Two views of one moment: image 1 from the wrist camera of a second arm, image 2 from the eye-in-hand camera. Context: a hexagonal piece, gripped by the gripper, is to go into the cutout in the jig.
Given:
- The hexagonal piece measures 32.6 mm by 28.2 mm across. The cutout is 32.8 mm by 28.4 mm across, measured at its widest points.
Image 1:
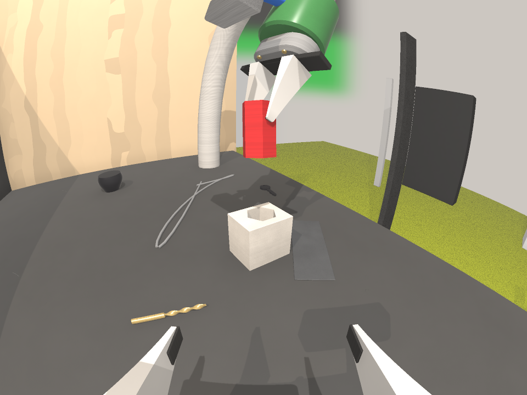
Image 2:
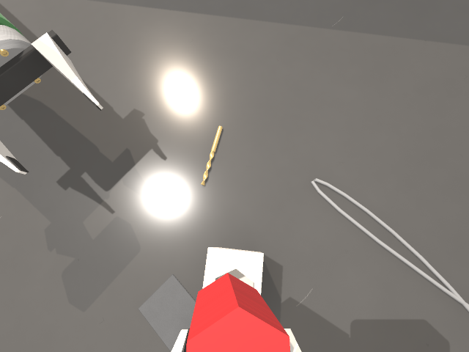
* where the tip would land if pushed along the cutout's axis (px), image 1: (258, 214)
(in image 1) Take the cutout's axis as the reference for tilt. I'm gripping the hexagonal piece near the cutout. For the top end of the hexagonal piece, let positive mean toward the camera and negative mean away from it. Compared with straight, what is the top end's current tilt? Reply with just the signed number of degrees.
-9
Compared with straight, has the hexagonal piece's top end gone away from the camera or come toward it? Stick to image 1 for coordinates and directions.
Away
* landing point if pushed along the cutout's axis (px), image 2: (234, 288)
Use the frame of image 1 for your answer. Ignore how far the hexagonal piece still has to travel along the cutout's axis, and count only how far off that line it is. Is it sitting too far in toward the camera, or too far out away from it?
Too far in toward the camera
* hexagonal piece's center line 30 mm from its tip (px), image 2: (233, 337)
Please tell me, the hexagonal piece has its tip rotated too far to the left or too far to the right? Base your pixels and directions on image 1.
Too far to the right.
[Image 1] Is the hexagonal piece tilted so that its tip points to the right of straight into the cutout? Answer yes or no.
yes
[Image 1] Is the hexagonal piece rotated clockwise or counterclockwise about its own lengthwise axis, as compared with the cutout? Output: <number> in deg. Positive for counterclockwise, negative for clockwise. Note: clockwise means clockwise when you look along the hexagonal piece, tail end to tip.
7
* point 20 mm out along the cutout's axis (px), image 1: (261, 195)
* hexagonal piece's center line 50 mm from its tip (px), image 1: (258, 103)
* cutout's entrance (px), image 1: (261, 213)
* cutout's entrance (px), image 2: (233, 293)
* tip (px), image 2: (227, 309)
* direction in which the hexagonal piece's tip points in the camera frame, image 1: [0.01, 0.97, 0.25]
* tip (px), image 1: (259, 156)
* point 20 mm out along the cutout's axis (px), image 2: (231, 299)
